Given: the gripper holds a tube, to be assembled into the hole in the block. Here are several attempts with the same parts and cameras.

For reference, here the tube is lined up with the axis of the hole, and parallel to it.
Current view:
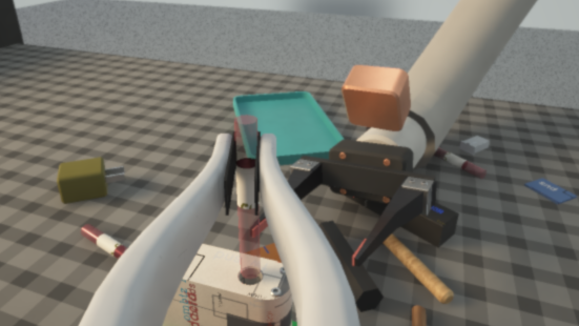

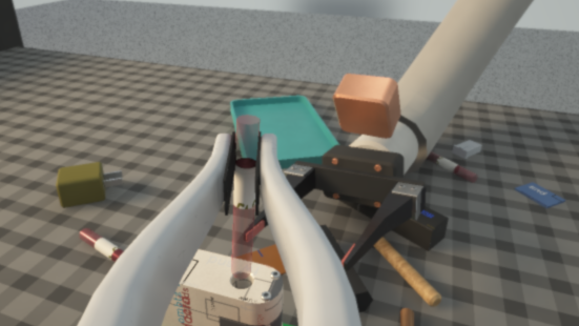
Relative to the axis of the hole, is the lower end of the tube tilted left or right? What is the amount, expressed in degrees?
Left, 4°

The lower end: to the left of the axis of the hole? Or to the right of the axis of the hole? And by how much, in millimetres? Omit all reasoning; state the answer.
Left, 0.4 mm

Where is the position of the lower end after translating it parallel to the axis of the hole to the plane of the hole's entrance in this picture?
[241, 287]

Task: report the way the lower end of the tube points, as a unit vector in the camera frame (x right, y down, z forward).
[-0.07, 0.91, 0.42]

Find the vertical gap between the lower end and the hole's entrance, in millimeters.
9.6 mm

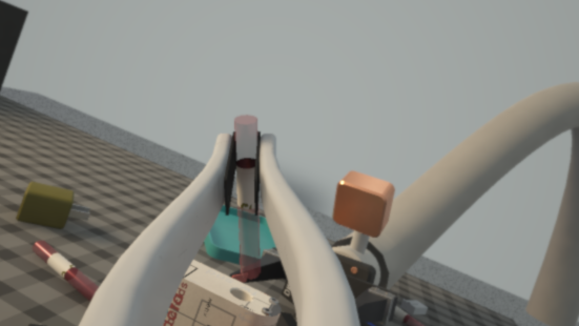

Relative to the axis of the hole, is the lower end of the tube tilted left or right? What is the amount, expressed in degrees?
Right, 17°

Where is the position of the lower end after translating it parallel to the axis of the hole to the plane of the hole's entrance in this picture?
[241, 296]

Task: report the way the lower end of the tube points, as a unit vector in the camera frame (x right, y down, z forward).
[0.00, 0.91, 0.42]

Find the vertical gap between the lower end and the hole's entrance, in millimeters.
12.4 mm
